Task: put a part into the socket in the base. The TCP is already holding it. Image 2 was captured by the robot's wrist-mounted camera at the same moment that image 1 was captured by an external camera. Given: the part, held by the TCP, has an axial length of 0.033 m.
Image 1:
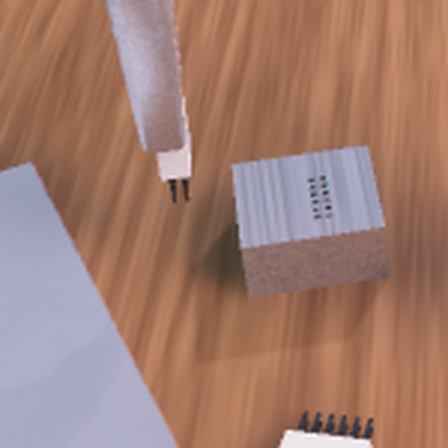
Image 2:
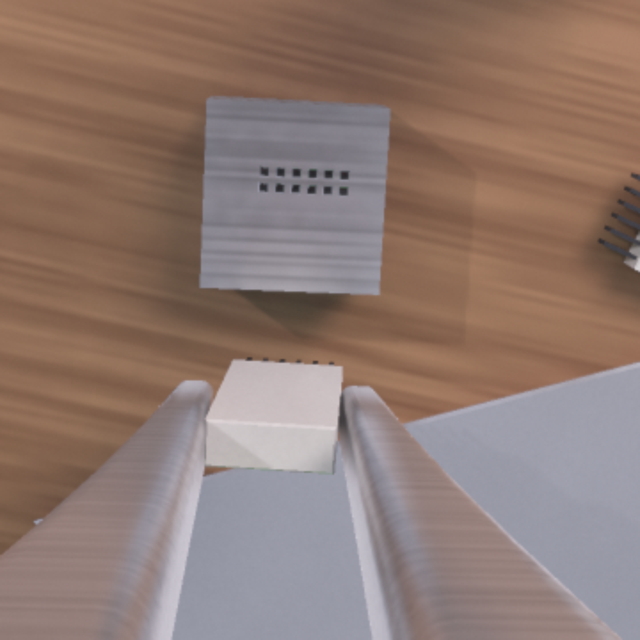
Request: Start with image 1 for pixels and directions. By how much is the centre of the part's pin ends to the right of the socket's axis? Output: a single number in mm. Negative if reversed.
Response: -28.4

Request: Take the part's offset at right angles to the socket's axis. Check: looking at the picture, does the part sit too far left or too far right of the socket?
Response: Too far left

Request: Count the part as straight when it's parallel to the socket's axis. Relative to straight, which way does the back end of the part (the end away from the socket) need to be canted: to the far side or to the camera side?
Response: Camera side
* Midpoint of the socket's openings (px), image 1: (320, 197)
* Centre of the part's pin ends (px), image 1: (180, 184)
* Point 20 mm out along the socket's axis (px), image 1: (311, 122)
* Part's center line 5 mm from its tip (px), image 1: (176, 164)
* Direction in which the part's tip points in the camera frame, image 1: [0.03, 0.85, 0.53]
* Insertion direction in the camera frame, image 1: [0.02, 0.80, 0.60]
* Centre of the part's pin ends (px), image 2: (290, 370)
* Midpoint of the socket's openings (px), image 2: (304, 181)
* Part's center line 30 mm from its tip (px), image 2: (272, 437)
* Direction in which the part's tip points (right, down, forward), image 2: [0.02, -0.14, 0.99]
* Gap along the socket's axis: 8.1 mm
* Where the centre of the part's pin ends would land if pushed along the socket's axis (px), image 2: (289, 355)
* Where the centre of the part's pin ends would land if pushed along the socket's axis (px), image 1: (185, 213)

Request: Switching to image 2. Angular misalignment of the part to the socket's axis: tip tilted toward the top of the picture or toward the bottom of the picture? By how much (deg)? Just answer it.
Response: Down, 0.6 deg

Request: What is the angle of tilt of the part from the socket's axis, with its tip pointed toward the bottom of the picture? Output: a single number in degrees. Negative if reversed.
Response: 0.6
